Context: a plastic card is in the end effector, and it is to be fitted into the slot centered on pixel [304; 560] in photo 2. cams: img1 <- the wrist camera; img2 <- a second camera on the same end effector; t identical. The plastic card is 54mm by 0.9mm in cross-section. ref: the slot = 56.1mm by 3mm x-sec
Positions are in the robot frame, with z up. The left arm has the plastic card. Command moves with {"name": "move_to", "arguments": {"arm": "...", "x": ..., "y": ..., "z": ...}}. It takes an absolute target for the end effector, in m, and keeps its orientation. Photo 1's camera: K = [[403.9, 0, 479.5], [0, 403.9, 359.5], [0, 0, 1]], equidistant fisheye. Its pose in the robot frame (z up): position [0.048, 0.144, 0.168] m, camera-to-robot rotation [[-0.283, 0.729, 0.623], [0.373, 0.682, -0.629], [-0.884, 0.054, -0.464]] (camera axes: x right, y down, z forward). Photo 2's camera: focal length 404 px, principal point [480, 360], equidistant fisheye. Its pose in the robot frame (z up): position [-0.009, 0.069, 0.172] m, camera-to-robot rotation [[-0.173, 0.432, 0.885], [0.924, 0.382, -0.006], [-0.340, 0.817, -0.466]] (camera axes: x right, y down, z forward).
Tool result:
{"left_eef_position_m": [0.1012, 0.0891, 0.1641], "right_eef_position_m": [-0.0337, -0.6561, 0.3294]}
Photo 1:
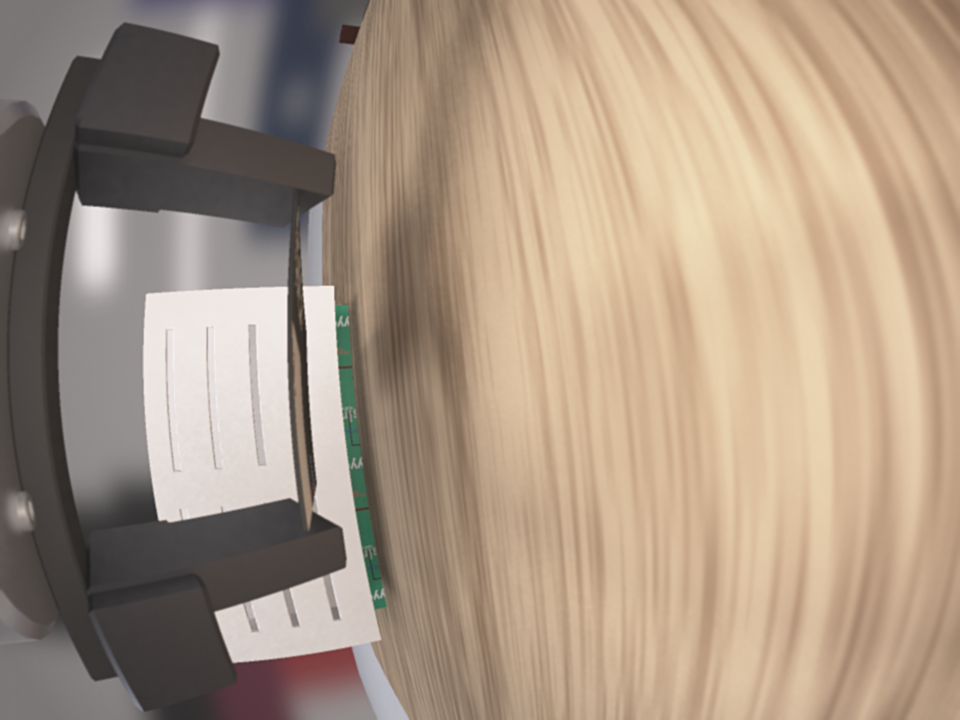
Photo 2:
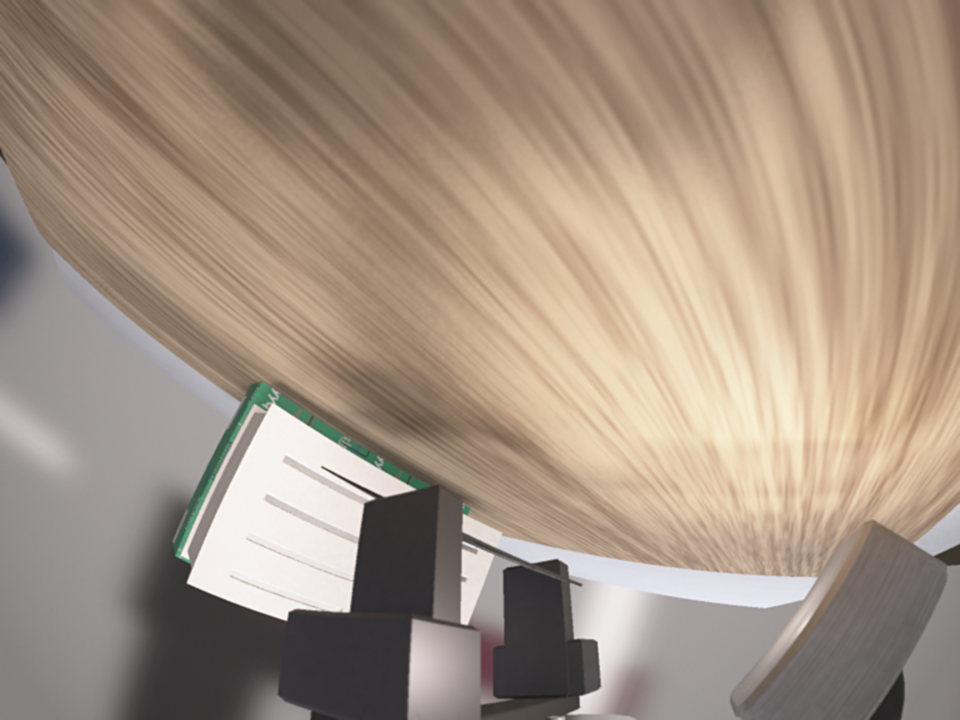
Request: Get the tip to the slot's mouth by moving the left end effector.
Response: {"name": "move_to", "arguments": {"arm": "left", "x": 0.1133, "y": 0.0704, "z": 0.2028}}
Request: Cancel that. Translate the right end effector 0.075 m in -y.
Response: {"name": "move_to", "arguments": {"arm": "right", "x": -0.0337, "y": -0.7311, "z": 0.3294}}
